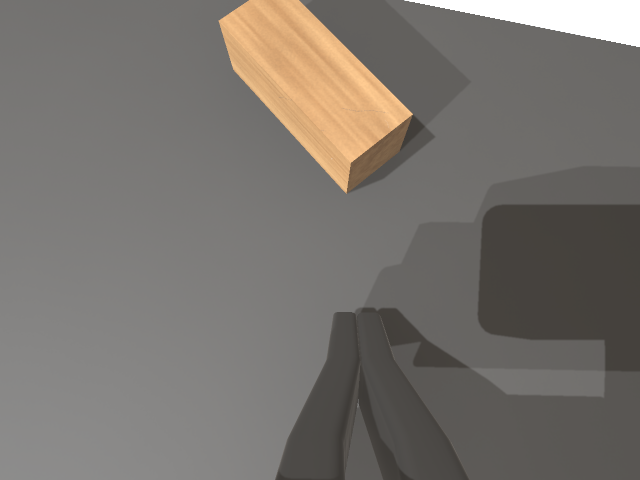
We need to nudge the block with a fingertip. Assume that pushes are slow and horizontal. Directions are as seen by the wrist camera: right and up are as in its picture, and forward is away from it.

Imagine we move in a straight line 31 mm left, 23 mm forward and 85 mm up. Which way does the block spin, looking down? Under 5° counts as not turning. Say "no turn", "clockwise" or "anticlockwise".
clockwise
